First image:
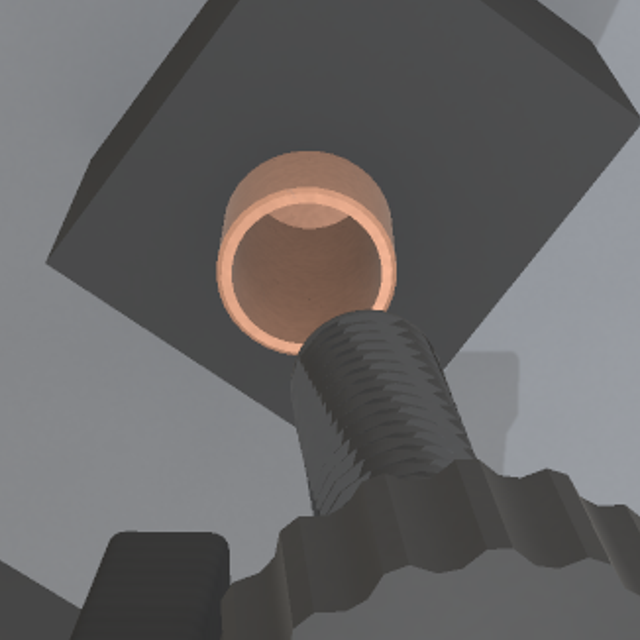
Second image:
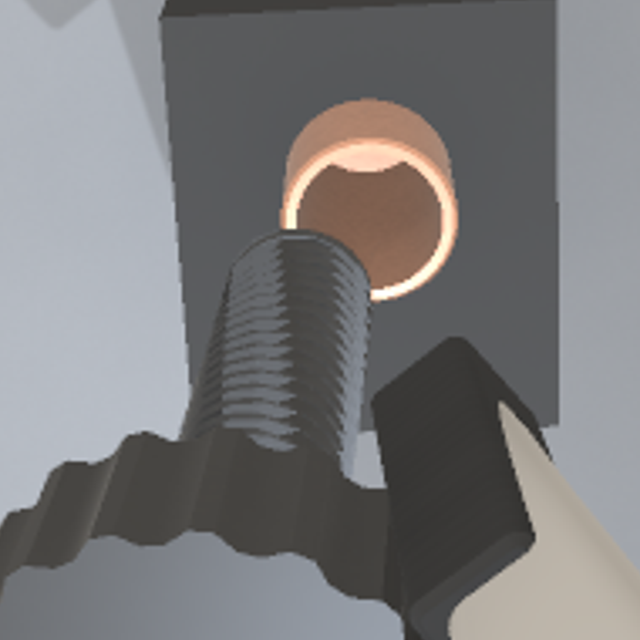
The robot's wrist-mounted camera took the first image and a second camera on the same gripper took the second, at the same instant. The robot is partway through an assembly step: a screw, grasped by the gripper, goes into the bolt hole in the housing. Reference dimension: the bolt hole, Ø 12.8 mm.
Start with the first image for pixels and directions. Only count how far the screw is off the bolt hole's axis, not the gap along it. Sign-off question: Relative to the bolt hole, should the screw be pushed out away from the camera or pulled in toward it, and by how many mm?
In toward the camera, 3 mm
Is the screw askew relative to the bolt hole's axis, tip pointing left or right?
left
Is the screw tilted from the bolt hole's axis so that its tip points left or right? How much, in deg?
5° left
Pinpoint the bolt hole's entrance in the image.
[306, 274]
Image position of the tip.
[364, 376]
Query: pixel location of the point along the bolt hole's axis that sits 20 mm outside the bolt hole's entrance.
[304, 367]
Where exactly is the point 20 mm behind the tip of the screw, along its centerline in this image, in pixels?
[397, 495]
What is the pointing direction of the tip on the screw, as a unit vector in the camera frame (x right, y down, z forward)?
[-0.16, -0.28, 0.95]
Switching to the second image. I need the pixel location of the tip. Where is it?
[300, 292]
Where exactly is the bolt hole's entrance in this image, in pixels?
[369, 222]
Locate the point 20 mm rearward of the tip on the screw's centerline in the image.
[272, 423]
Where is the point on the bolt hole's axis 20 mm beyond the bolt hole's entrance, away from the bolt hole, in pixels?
[372, 318]
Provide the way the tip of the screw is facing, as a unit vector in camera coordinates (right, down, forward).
[0.14, -0.38, 0.91]
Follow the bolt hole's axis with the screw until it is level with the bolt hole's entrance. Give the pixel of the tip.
[304, 226]
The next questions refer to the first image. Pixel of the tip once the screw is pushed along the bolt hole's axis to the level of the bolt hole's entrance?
[361, 309]
